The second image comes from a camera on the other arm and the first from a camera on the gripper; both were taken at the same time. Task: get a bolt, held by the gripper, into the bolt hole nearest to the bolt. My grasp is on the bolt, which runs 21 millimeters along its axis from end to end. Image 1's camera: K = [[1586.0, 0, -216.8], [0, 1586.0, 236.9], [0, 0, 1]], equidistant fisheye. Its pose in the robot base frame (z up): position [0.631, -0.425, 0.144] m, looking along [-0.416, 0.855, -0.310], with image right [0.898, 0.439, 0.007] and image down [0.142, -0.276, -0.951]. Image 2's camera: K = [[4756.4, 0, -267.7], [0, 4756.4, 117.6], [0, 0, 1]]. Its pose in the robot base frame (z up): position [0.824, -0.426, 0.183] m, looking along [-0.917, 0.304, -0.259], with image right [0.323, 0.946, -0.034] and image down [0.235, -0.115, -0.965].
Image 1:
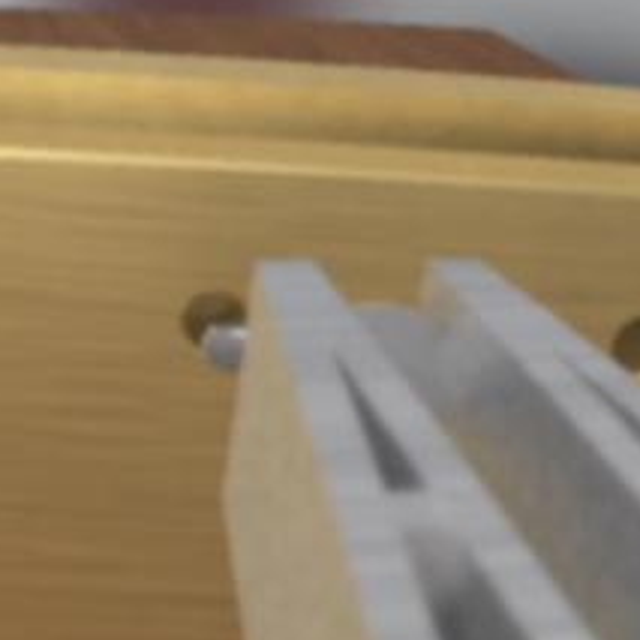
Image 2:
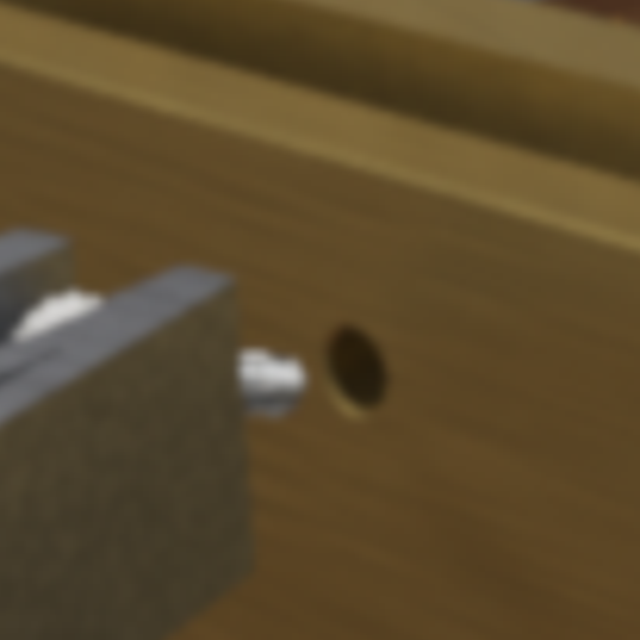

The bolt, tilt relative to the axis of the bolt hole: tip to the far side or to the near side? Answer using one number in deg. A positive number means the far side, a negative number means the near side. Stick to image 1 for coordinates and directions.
12
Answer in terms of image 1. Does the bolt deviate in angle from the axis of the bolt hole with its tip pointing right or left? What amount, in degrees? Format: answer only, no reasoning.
left, 24°
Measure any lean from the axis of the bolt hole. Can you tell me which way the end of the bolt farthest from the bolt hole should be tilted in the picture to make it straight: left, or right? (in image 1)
Left
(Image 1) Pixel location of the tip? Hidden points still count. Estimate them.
(222, 347)
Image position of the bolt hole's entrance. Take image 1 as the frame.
(215, 324)
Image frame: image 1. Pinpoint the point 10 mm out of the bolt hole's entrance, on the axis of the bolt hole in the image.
(228, 381)
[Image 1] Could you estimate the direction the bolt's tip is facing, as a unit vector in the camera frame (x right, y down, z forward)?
[-0.17, 0.00, 0.99]
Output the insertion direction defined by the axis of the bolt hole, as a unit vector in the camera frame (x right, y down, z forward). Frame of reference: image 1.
[0.17, -0.30, 0.94]
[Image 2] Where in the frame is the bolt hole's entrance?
(354, 371)
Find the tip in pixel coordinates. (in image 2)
(279, 386)
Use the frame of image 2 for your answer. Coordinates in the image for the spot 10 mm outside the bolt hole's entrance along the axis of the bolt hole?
(205, 412)
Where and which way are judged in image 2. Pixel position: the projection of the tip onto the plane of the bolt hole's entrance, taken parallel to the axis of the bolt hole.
(354, 365)
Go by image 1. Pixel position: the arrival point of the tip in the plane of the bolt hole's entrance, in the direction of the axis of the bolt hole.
(215, 319)
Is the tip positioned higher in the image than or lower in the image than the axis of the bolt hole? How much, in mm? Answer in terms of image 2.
higher, 0.3 mm
